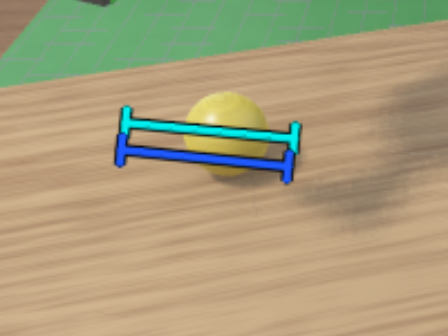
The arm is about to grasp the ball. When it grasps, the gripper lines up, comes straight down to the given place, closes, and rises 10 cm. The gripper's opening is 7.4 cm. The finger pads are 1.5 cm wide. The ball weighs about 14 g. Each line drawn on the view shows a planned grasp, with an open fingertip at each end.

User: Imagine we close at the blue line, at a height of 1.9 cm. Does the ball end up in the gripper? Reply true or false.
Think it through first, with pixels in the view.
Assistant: Open fingertips: (121, 149) and (288, 166)
Way in: clear.
The fingers overlap it by 1.1 cm from their tips.
They meet a corner or a slope.
That's too steep for friction to hold.
Answer: false
